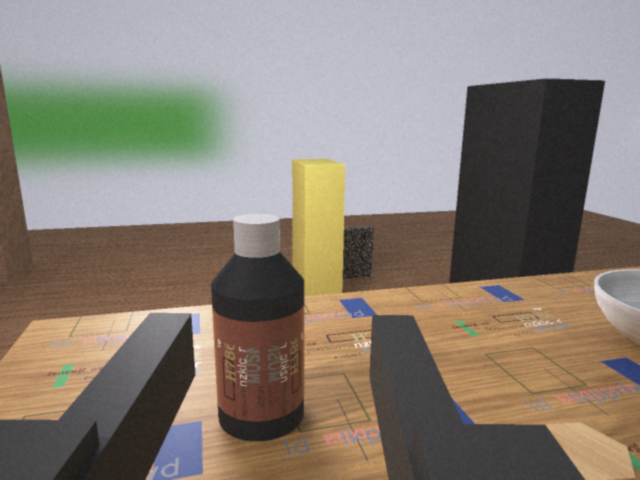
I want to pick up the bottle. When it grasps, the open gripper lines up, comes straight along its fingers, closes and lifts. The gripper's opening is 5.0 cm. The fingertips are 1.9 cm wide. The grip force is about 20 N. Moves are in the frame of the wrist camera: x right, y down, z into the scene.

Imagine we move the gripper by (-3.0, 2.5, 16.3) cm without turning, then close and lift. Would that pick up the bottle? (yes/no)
no
